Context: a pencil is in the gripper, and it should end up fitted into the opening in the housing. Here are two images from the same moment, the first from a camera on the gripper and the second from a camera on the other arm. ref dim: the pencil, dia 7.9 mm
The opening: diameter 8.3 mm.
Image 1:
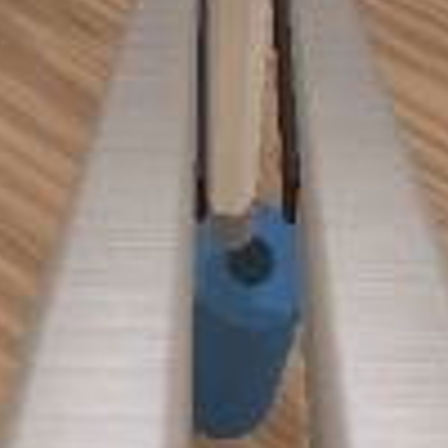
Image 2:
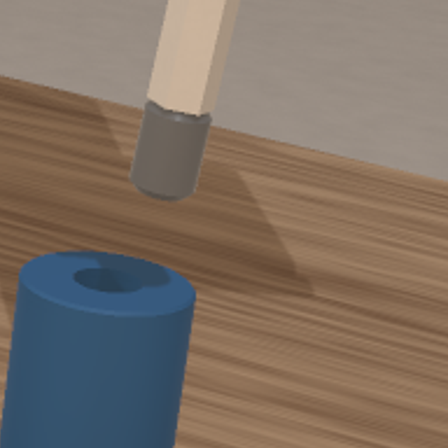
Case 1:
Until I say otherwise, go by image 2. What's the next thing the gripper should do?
Tilt the pencil's upper end 5° left, pivoting on its leading end. Shift the pencil 5 mm left and 2 mm to the near side. Then push it straight in.
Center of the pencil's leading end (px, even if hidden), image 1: (227, 229)
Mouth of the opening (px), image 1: (250, 259)
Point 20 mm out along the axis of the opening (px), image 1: (265, 197)
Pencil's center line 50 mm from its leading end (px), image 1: (237, 26)
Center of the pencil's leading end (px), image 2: (160, 191)
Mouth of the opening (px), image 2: (108, 280)
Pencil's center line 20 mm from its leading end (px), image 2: (198, 26)
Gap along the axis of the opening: 11 mm
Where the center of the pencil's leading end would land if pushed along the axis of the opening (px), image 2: (147, 280)
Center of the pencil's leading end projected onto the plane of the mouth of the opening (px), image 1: (221, 262)

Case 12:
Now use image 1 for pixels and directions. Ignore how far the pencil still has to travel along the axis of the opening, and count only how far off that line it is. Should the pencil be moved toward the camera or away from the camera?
away from the camera
